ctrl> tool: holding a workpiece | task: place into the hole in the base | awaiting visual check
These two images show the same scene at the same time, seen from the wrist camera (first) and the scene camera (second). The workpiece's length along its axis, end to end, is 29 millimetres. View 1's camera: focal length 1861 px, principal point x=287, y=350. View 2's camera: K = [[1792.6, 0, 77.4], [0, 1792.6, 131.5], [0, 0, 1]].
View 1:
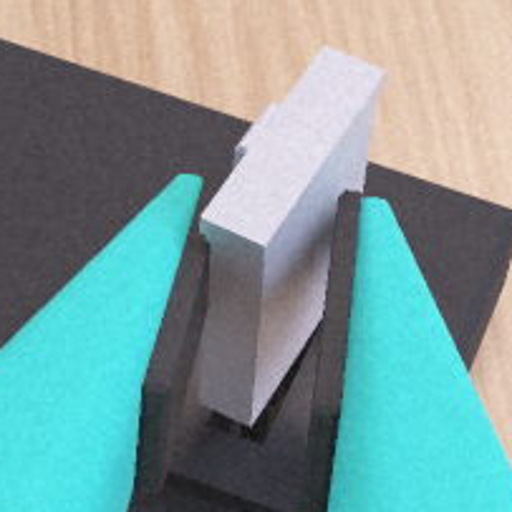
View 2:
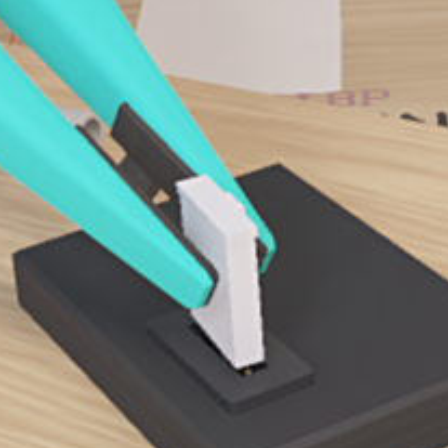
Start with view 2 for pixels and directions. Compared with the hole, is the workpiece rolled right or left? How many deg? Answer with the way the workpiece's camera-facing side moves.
Left, 7°

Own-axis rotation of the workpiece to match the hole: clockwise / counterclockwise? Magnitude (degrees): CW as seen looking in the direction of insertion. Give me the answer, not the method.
Counterclockwise, 7°

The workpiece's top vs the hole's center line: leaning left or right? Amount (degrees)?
0°

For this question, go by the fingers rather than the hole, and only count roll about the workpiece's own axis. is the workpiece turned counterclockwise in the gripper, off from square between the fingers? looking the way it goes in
no

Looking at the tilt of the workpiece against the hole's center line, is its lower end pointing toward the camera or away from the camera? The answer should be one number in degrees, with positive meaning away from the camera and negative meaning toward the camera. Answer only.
0
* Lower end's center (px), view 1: x=276, y=337
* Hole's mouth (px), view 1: x=275, y=350
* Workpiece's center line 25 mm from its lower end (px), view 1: x=293, y=169
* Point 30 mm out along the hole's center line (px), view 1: x=296, y=146
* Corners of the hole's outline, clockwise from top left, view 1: x=286, y=261, x=340, y=280, x=263, y=445, x=206, y=424
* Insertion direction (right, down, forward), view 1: [-0.06, 0.57, 0.82]
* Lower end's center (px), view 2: x=226, y=337
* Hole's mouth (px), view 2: x=227, y=345
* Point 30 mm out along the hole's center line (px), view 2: x=215, y=207
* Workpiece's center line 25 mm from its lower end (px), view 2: x=217, y=221
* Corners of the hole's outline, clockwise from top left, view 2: x=186, y=325, x=212, y=316, x=269, y=366, x=242, y=377
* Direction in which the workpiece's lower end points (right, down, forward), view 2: [0.11, 0.89, 0.44]
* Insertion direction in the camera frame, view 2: [0.11, 0.89, 0.44]
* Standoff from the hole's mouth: 1.9 mm
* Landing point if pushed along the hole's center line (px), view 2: x=227, y=346
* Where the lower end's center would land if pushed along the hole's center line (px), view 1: x=275, y=349
